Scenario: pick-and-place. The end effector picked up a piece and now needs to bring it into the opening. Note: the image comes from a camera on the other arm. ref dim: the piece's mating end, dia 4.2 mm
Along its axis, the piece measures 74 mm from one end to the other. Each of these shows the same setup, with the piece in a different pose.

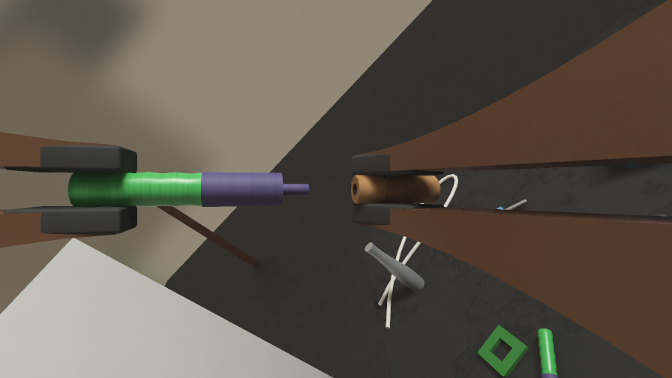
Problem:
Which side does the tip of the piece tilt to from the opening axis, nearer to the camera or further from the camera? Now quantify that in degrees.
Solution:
0 degrees
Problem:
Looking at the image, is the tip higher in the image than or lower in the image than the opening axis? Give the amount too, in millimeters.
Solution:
0 mm
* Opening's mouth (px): [354, 189]
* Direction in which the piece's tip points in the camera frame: [0.97, 0.00, 0.26]

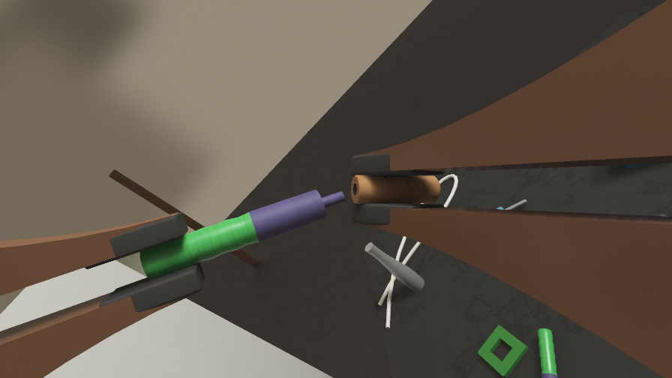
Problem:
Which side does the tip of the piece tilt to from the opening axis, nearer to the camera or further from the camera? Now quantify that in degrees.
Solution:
Further, 2 degrees
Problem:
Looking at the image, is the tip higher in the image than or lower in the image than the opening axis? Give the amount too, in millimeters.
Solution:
Lower, 3 mm
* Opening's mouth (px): [354, 189]
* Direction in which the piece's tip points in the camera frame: [0.91, -0.31, 0.28]

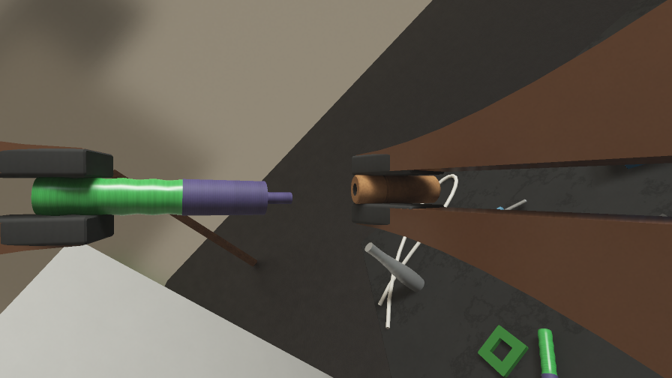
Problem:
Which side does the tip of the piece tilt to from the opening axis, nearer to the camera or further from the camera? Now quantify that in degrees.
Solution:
Further, 8 degrees
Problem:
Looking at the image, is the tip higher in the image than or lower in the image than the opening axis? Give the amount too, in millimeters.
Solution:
Lower, 3 mm
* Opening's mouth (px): [354, 189]
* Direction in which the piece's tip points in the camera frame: [0.92, 0.02, 0.40]
